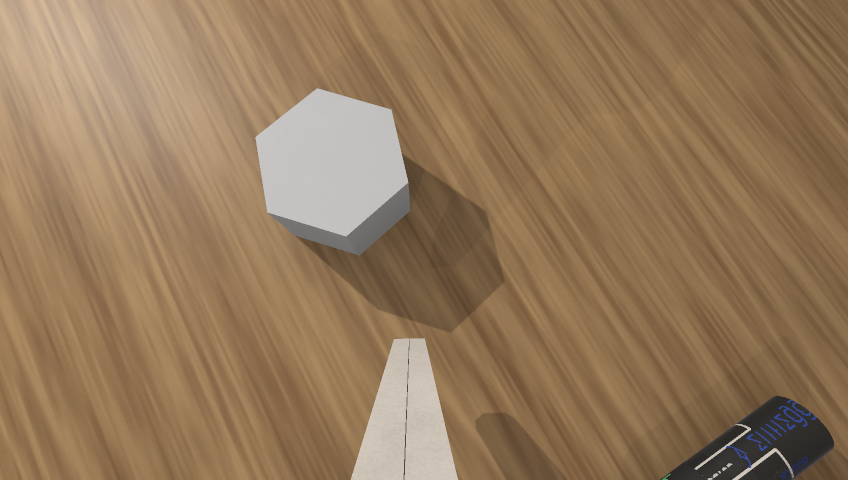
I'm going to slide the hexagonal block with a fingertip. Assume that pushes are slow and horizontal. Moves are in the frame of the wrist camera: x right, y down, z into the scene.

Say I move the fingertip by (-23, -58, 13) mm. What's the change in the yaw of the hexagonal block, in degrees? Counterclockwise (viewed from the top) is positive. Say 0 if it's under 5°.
0

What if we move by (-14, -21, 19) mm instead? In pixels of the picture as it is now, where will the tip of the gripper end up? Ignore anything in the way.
(373, 277)

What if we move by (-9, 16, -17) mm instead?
(377, 416)
